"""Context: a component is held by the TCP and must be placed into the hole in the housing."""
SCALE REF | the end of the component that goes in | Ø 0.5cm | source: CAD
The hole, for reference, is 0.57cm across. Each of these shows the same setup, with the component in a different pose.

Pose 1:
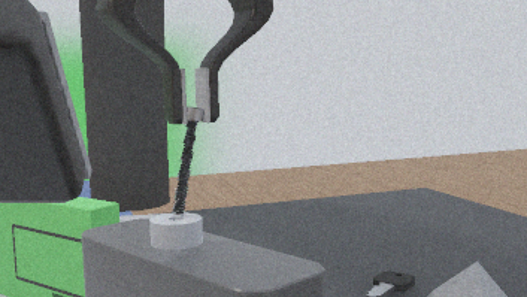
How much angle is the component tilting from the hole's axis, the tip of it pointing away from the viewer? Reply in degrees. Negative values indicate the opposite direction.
-4.9

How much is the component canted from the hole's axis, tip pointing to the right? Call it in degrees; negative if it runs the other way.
-11.1

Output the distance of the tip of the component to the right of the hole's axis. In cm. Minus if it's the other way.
0.1

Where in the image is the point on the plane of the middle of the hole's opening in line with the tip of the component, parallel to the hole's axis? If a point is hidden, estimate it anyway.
x=178, y=215

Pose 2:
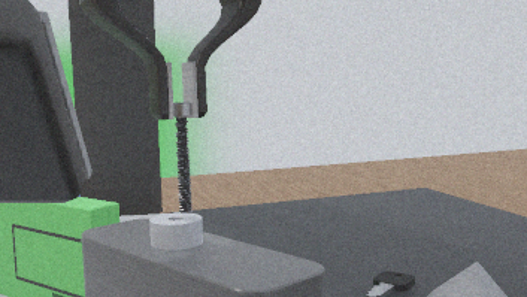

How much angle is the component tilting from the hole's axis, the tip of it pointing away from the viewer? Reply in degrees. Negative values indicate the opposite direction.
-1.5

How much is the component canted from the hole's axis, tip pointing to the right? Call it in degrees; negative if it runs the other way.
0.5

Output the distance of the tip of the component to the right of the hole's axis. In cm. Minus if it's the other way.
0.4

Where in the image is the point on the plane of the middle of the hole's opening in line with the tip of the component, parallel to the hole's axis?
x=186, y=217

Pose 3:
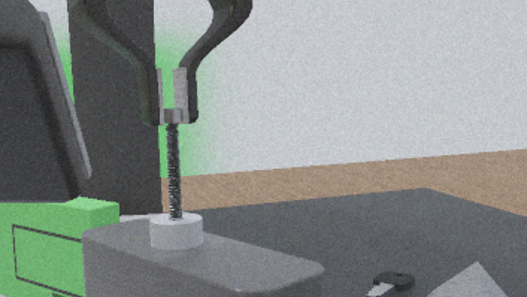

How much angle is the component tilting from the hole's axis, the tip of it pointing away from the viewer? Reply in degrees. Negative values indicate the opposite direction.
-0.1

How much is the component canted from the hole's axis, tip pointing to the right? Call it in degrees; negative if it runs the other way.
0.1

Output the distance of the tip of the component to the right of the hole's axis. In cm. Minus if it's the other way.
0.0

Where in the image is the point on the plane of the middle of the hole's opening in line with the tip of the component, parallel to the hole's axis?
x=176, y=218

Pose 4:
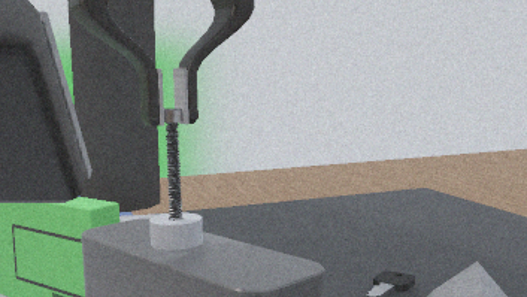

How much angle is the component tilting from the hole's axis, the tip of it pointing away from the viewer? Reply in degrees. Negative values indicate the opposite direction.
0.0

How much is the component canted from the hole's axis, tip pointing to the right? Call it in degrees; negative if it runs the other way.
0.0

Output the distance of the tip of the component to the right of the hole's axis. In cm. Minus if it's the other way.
0.0

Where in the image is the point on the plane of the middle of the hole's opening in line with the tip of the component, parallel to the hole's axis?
x=175, y=218
